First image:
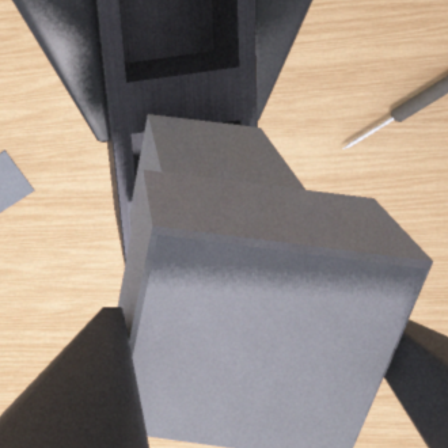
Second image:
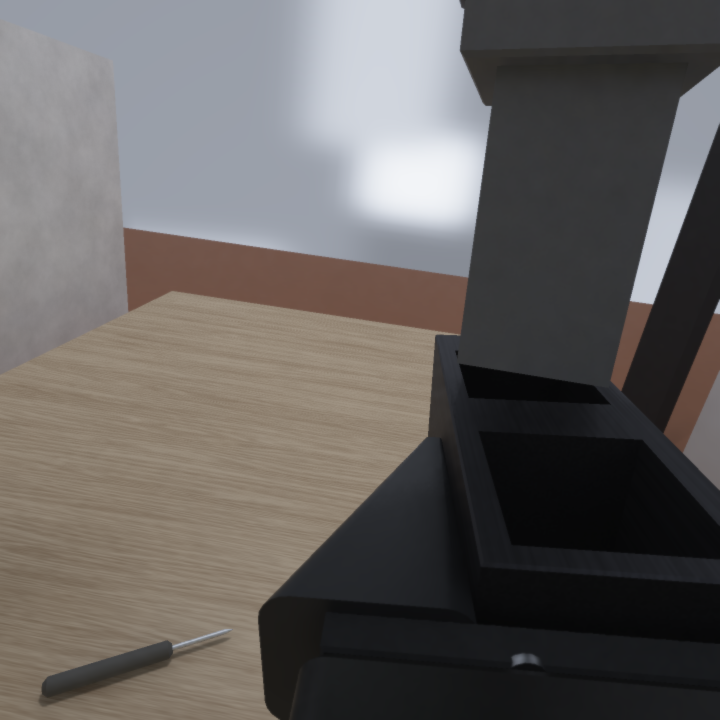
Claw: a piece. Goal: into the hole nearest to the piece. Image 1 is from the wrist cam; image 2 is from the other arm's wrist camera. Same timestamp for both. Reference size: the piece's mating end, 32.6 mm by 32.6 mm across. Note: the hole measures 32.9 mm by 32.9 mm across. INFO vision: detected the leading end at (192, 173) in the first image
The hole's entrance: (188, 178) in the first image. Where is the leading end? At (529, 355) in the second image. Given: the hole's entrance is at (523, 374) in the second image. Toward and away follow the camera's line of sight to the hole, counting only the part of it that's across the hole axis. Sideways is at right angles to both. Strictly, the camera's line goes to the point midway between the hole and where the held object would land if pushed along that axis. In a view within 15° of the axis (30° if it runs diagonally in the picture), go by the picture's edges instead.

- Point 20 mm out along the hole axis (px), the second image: (533, 301)
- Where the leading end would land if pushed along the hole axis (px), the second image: (525, 379)
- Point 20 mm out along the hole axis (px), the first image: (201, 200)
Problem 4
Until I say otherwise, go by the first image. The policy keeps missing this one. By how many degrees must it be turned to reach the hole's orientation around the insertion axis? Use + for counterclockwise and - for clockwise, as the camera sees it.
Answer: 14°
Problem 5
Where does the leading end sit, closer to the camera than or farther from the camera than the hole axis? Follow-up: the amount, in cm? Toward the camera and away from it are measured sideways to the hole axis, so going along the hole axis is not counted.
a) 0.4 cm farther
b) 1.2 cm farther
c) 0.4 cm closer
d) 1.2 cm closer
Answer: c
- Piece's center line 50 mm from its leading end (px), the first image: (221, 253)
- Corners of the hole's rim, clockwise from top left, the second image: (454, 350), (566, 355), (611, 404), (468, 397)
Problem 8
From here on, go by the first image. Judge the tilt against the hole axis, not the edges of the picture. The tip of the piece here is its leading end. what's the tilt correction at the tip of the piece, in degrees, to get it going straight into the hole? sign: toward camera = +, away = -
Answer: -2°
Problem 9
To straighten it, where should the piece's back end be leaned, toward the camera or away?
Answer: It should be leaned toward the camera.
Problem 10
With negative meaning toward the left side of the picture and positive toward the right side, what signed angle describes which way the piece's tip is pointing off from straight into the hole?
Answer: +4°
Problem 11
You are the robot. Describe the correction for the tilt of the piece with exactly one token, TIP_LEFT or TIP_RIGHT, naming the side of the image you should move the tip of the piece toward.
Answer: TIP_LEFT
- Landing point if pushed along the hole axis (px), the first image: (188, 166)
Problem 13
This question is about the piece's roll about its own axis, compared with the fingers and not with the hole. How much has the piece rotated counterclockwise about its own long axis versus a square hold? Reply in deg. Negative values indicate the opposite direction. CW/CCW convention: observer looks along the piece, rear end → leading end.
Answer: -6
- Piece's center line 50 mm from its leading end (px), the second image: (569, 142)
